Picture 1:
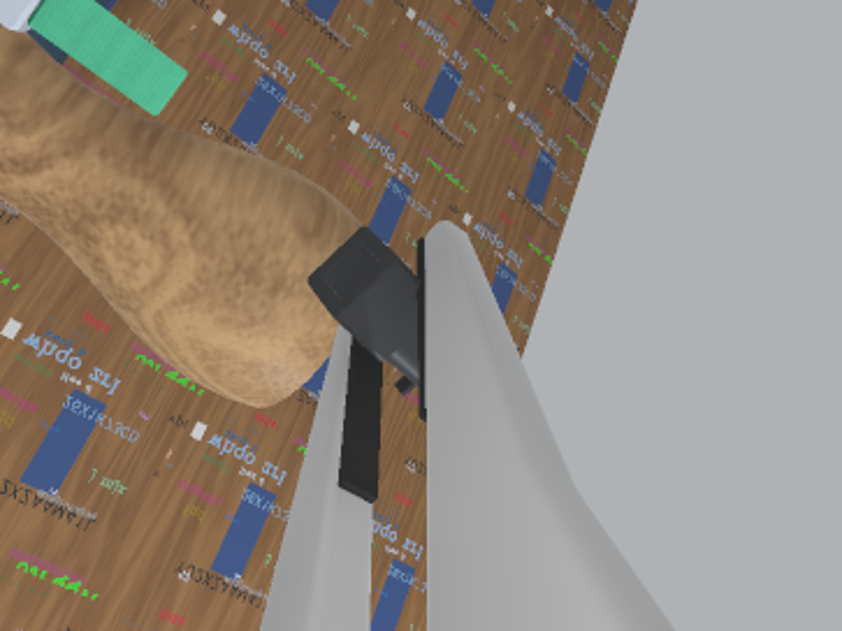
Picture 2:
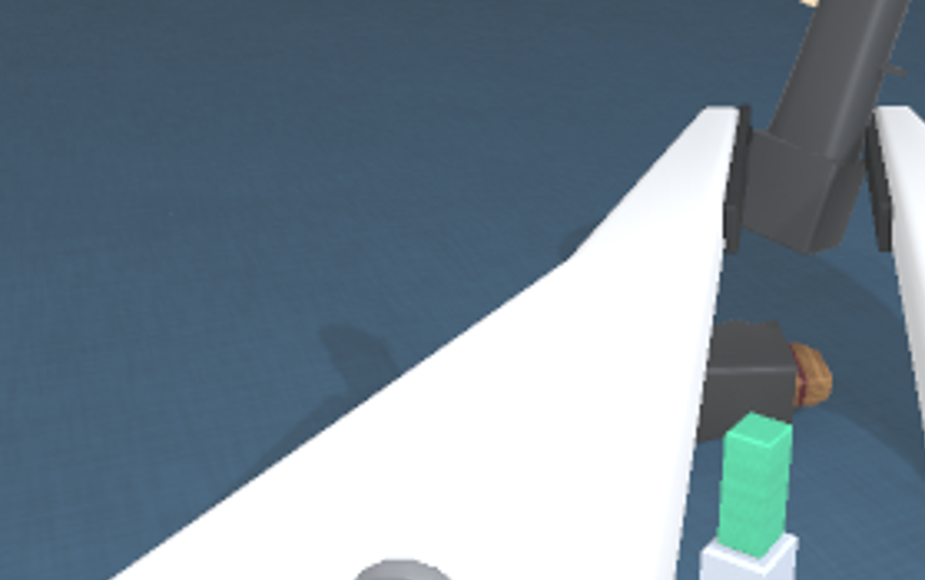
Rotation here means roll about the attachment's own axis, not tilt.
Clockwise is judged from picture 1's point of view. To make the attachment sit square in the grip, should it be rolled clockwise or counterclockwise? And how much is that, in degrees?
23 degrees clockwise
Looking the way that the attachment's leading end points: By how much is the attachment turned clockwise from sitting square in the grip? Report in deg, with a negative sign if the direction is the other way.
23
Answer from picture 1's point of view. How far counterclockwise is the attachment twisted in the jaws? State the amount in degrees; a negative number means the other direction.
23
